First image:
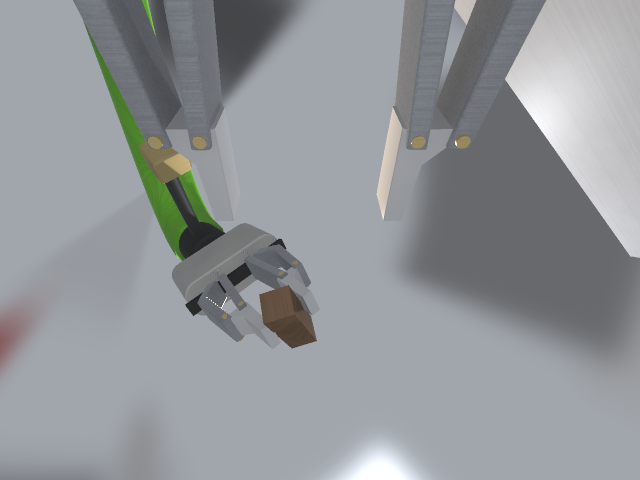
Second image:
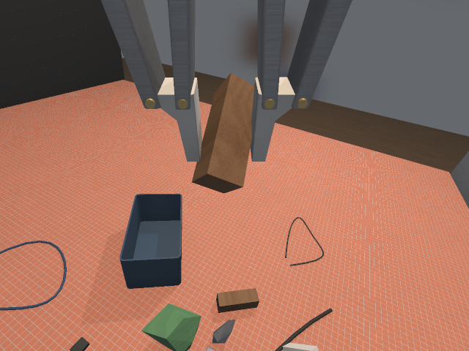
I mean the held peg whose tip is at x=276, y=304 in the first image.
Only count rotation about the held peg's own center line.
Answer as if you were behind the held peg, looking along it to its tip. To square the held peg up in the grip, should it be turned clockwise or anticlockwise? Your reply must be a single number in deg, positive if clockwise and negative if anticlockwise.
29.2
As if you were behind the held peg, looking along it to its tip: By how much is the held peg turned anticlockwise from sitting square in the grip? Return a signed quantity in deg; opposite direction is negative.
29.2
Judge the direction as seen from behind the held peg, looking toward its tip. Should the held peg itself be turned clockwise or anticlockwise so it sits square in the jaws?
clockwise
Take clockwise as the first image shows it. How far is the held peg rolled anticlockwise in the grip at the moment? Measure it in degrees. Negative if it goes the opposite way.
-29.2
